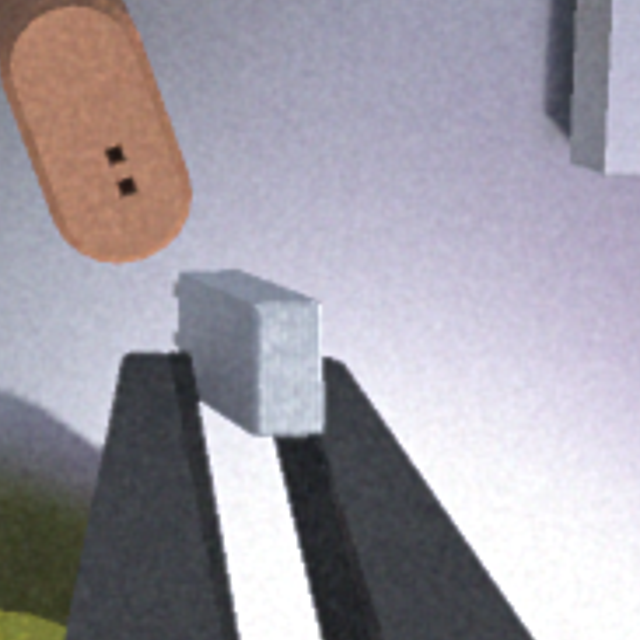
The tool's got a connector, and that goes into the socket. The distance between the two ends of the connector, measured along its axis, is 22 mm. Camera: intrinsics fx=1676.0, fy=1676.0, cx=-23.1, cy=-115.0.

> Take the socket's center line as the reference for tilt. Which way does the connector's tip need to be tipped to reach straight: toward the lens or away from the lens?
Toward the lens, by 12°.
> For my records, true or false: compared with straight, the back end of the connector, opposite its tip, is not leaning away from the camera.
True
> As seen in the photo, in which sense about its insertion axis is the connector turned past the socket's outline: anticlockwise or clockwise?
clockwise
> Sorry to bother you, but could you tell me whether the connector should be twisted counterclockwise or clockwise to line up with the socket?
Counterclockwise
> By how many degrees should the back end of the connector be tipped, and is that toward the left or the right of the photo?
14°, toward the left.
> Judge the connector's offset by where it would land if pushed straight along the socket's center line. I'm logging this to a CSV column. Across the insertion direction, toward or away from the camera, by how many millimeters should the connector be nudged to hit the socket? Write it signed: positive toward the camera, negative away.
-3.7
